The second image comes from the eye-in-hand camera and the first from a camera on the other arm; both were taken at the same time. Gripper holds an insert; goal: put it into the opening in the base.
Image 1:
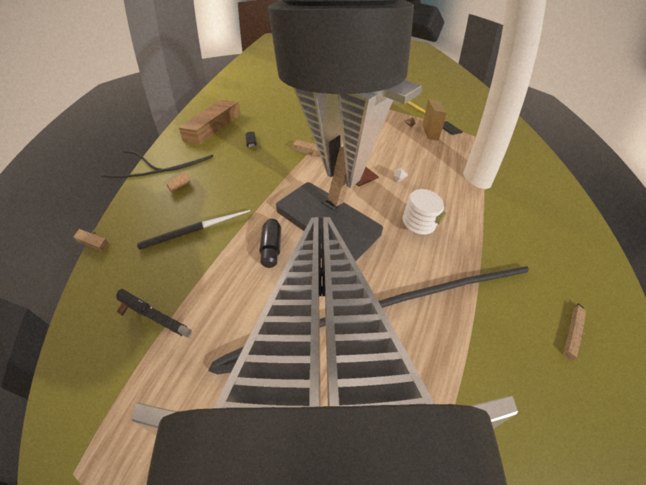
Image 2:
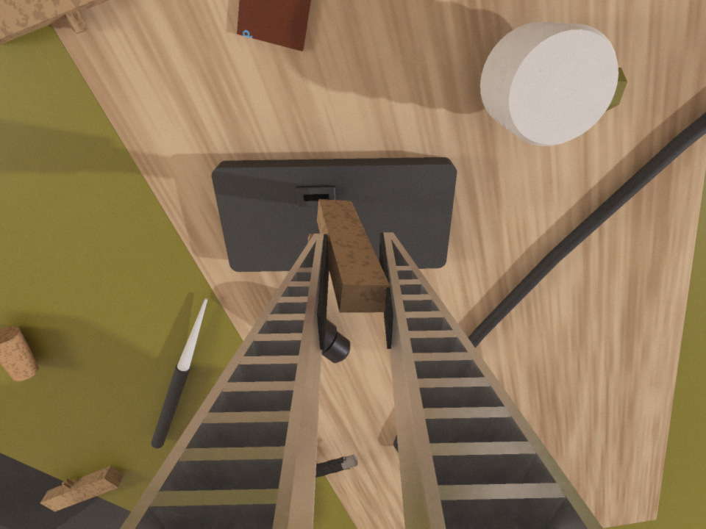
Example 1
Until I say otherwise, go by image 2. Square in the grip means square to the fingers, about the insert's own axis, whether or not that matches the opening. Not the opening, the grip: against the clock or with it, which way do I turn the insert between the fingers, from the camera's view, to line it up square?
against
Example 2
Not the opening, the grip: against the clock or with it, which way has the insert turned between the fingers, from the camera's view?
with
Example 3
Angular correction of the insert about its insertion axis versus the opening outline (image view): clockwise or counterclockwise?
counterclockwise
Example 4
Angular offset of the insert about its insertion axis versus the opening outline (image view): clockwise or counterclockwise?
clockwise
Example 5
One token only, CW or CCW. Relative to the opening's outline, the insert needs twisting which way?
CCW
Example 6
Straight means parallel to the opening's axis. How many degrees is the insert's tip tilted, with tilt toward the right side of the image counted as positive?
-9°
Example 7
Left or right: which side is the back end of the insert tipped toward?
Right
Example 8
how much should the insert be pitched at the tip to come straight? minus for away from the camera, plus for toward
+2°
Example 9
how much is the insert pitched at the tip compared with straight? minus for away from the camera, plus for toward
-2°
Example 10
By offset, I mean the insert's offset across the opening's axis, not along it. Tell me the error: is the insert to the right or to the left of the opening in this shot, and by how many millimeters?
To the right, 7 millimeters
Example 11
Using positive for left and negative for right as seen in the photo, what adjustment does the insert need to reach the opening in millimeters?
+7 mm
